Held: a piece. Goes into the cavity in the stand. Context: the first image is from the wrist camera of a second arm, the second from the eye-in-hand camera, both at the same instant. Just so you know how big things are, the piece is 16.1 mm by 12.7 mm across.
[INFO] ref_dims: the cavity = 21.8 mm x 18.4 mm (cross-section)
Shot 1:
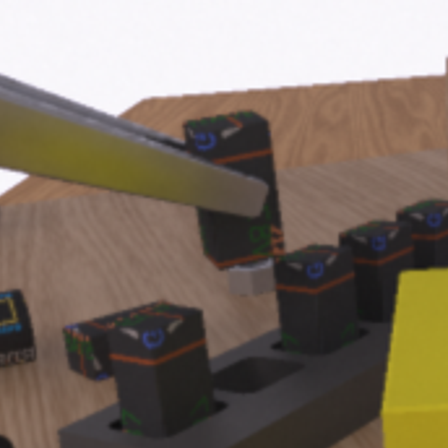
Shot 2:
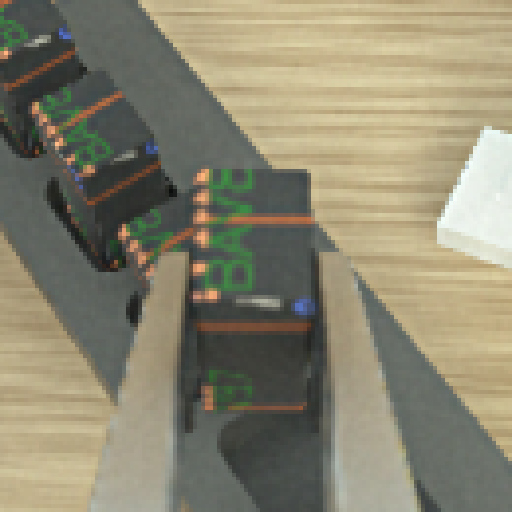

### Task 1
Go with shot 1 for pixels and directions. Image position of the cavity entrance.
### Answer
(250, 374)

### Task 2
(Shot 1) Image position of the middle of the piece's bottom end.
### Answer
(244, 255)

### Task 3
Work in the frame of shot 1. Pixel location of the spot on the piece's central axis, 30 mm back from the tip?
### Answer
(225, 126)

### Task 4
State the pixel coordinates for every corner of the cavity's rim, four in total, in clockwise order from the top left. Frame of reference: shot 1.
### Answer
(188, 384), (250, 354), (311, 364), (250, 395)

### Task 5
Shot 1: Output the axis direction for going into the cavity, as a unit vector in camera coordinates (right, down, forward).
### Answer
[0.07, 0.95, 0.31]

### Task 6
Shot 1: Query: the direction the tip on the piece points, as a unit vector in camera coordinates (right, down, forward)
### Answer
[0.08, 0.91, 0.42]

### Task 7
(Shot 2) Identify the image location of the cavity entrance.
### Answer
(302, 459)

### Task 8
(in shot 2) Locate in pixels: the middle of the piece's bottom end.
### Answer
(253, 353)

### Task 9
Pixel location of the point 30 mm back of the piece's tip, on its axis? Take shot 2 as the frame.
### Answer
(253, 237)

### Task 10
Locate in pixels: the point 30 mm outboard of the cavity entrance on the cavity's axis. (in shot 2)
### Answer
(284, 361)

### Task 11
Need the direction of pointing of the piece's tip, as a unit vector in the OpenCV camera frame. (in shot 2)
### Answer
[0.00, 0.46, 0.89]

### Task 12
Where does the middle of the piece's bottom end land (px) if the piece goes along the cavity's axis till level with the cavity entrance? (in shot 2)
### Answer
(272, 440)

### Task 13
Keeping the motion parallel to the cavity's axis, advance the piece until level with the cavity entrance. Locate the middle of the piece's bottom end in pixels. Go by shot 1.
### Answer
(257, 366)

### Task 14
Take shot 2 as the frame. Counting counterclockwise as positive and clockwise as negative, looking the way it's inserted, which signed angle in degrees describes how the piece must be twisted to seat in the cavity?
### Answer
32°

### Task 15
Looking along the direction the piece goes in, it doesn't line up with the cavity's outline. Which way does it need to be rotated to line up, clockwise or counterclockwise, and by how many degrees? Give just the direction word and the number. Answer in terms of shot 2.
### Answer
counterclockwise 32

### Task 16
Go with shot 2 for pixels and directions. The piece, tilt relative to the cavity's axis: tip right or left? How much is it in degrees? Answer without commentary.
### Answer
left, 5°

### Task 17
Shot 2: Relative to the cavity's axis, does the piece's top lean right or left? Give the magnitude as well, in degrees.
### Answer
right, 5°

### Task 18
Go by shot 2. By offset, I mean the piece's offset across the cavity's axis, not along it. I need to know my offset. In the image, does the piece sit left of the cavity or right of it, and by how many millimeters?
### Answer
Left of it, 3.6 mm

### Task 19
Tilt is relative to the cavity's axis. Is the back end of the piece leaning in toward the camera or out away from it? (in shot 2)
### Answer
toward

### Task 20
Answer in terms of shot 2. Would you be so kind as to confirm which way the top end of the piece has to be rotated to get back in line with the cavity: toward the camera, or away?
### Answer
Away

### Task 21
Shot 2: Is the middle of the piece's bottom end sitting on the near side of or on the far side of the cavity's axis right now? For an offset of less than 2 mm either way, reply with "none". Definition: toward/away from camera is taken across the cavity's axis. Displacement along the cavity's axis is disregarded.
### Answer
far side

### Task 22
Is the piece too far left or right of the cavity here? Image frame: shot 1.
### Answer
right
